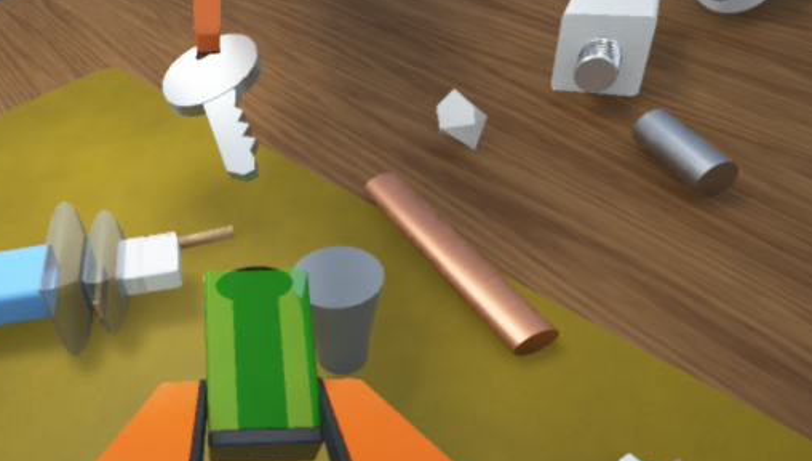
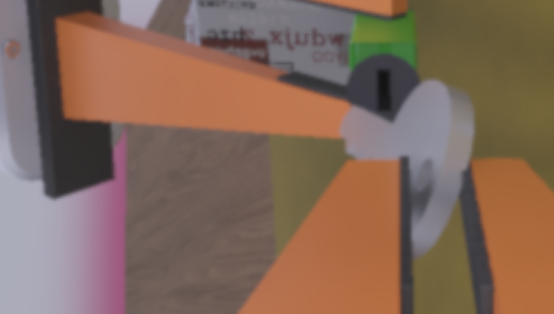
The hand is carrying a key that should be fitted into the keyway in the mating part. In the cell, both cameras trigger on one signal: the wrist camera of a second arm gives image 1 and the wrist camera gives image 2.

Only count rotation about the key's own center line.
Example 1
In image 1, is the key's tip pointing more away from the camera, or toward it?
toward
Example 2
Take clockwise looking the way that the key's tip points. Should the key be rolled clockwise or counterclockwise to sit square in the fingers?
counterclockwise
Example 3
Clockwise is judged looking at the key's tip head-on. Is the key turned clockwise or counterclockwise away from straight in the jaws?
counterclockwise
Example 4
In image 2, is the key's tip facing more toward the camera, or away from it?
away
